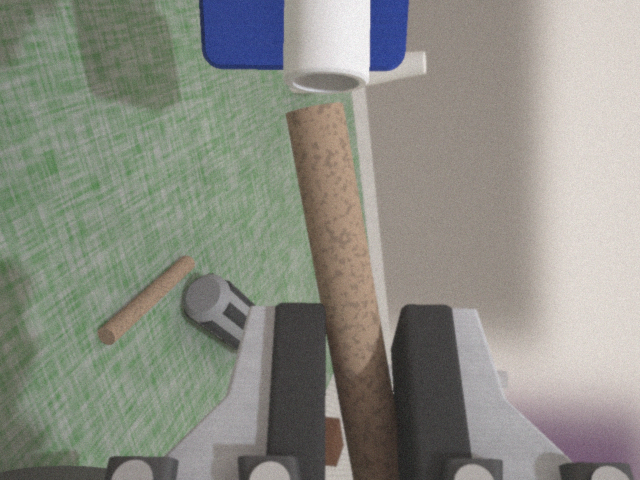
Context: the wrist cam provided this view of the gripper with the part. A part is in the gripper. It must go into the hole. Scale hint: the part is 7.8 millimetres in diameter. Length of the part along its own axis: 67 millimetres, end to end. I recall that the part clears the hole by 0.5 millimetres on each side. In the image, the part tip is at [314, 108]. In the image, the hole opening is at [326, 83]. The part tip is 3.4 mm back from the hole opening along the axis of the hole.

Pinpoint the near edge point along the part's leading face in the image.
[314, 105]

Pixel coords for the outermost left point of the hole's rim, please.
[292, 83]

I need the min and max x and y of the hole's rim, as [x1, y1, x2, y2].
[292, 73, 359, 92]

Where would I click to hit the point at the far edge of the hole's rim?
[325, 92]

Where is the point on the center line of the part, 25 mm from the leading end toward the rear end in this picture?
[346, 290]

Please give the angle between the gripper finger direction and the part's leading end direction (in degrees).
43

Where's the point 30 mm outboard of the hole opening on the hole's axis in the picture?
[323, 309]

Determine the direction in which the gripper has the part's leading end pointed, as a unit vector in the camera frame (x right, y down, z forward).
[-0.18, -0.98, -0.12]

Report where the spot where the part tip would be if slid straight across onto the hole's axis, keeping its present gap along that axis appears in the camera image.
[325, 109]

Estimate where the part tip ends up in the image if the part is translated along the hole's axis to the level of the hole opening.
[314, 83]

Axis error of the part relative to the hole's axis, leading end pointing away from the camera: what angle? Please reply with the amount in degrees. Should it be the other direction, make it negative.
-7

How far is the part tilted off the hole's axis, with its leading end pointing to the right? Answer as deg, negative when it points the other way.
-11

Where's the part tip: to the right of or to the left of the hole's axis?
left
